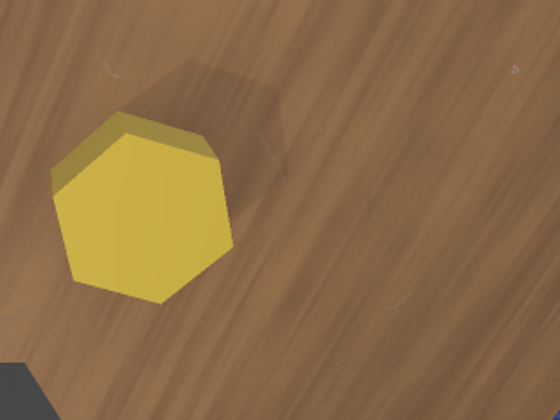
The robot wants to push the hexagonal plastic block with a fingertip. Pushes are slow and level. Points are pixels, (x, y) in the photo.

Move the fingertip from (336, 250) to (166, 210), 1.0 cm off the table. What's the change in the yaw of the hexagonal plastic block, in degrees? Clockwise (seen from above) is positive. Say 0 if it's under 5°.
0
